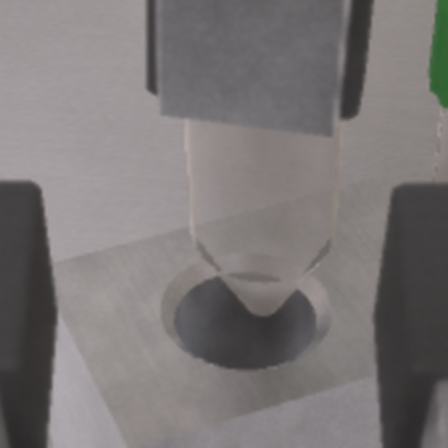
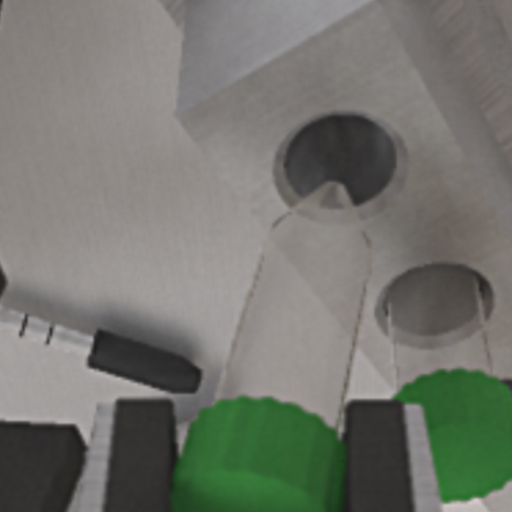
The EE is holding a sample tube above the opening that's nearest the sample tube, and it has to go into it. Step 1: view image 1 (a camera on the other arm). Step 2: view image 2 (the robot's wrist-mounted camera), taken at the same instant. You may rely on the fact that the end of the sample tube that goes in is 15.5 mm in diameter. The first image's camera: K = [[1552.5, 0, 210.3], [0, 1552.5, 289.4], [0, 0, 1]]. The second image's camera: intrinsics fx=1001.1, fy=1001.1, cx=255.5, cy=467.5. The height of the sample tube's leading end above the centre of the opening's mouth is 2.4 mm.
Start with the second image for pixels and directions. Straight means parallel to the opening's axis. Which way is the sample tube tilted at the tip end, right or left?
Right
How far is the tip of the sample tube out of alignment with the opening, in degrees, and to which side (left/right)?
11 degrees, right
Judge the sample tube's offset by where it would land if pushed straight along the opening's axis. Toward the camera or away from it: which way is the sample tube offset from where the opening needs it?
Away
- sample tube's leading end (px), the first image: (263, 302)
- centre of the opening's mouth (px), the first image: (246, 309)
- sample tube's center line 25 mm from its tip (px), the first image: (263, 155)
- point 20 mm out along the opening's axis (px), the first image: (250, 172)
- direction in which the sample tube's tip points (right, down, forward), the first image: [0.02, 0.60, 0.80]
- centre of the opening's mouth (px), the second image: (340, 170)
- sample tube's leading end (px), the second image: (333, 192)
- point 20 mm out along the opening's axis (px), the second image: (347, 261)
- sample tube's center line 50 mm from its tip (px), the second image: (267, 456)
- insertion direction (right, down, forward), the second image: [0.01, -0.79, 0.61]
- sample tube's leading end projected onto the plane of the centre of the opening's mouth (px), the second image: (332, 182)
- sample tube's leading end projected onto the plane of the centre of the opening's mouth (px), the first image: (262, 317)
